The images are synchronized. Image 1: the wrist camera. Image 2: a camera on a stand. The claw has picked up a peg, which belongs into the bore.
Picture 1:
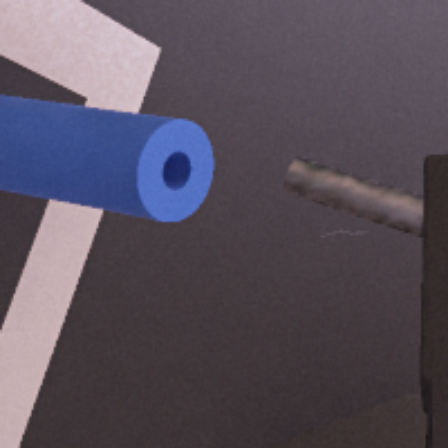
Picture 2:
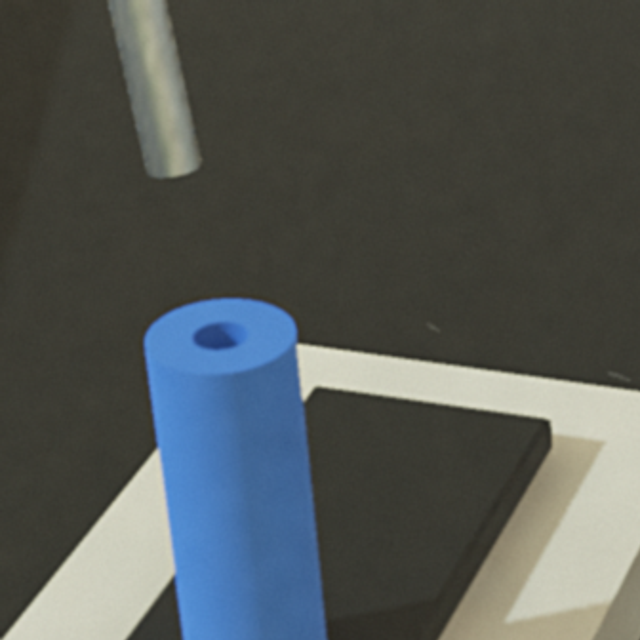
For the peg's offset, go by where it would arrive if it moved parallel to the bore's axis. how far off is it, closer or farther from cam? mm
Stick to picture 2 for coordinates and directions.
closer, 1.5 mm
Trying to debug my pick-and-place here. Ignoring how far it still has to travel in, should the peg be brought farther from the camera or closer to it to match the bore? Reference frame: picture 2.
Farther
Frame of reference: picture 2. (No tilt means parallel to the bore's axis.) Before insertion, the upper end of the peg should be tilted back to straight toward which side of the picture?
Right
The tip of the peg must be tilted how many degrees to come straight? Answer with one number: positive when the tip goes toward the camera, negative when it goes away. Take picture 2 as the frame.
-10°
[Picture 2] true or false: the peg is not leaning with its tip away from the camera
true
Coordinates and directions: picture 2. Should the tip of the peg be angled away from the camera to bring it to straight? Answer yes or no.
yes
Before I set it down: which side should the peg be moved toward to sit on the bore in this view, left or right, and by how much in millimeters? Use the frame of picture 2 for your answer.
Right, 2.9 millimeters
